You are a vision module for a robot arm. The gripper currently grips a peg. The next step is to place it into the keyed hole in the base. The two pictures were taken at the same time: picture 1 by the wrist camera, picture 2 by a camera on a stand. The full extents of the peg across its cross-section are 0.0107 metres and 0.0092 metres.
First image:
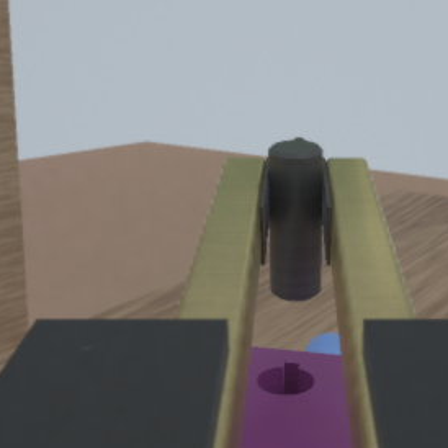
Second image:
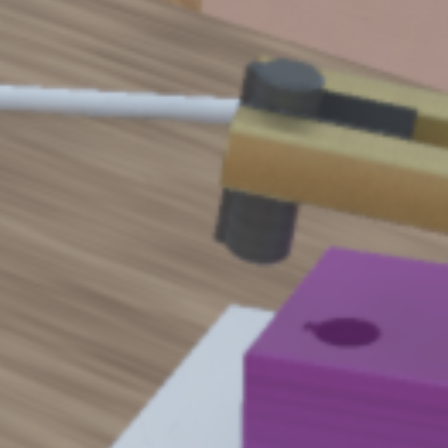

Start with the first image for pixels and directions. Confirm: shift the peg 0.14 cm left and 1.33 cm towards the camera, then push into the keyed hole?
No. Tilt the peg's top 8 deg away from the camera, pivoting on its bottom. Turn it 4 deg clockwise, as seen from its top. Then make that move, and push it straight in.
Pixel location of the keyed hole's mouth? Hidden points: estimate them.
[285, 380]
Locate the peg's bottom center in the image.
[295, 290]
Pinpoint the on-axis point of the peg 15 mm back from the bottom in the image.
[295, 213]
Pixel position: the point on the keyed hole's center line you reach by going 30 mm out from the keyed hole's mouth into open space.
[289, 201]
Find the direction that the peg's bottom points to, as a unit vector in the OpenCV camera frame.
[0.00, 0.94, 0.34]
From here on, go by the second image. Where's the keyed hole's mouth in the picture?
[347, 332]
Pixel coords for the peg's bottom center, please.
[256, 251]
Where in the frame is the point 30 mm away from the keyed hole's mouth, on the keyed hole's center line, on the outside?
[358, 129]
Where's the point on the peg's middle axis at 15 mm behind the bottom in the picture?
[275, 152]
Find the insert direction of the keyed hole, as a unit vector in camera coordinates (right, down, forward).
[0.02, 0.84, 0.55]
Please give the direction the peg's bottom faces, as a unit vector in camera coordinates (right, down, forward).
[-0.12, 0.80, 0.59]
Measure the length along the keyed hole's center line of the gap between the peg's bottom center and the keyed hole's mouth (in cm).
1.05
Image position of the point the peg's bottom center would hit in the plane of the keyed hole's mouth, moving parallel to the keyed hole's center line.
[254, 320]
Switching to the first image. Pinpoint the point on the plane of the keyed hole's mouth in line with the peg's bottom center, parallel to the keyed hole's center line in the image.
[294, 344]
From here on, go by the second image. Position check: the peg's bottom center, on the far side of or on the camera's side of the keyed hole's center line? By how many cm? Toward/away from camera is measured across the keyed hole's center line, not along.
0.31 cm to the far side
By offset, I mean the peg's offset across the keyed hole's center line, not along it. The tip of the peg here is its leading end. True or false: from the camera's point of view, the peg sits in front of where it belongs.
False
